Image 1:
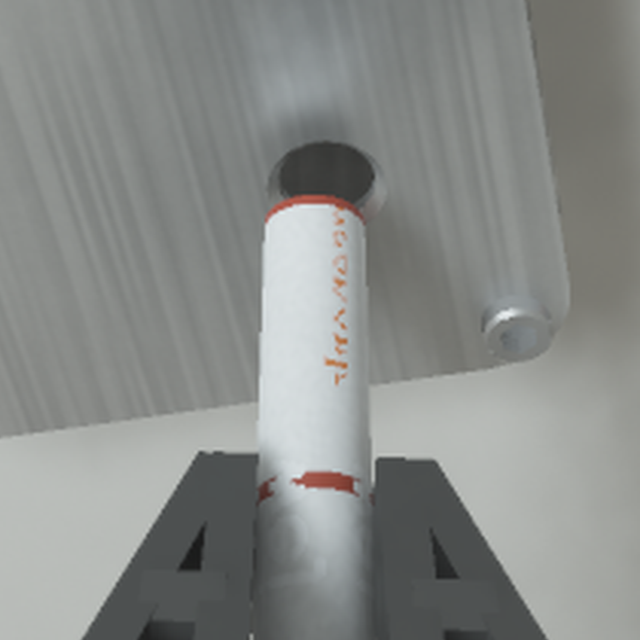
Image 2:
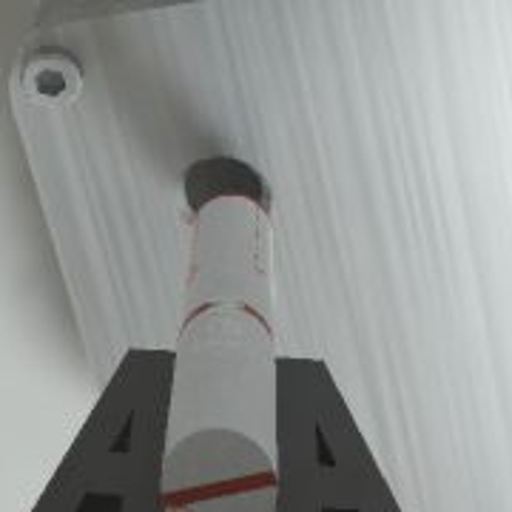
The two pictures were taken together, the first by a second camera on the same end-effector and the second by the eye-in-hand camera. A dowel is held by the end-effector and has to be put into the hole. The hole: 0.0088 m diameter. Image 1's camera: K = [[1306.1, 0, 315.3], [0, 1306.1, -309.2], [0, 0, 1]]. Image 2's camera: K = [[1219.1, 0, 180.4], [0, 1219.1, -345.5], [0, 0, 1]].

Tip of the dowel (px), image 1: (314, 222)
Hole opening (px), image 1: (326, 189)
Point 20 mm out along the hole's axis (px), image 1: (329, 379)
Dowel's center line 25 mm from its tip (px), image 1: (314, 550)
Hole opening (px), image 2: (223, 197)
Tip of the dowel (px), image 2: (232, 232)
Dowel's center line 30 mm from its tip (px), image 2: (223, 408)
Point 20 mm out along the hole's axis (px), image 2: (216, 348)
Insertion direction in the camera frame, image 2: [0.06, -0.28, 0.96]
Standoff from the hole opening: 4.6 mm
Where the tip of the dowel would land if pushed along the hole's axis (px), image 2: (233, 201)
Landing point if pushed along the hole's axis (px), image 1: (314, 184)
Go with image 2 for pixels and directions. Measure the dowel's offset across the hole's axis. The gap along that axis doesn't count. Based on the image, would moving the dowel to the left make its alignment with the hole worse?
No
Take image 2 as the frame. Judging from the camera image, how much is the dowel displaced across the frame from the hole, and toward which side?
1.1 mm toward the right
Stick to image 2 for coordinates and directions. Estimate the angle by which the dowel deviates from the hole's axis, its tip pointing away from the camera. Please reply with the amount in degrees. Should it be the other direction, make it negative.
+16
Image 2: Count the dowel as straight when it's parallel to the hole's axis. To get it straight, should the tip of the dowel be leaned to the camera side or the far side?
Lean it 16° to the camera side.
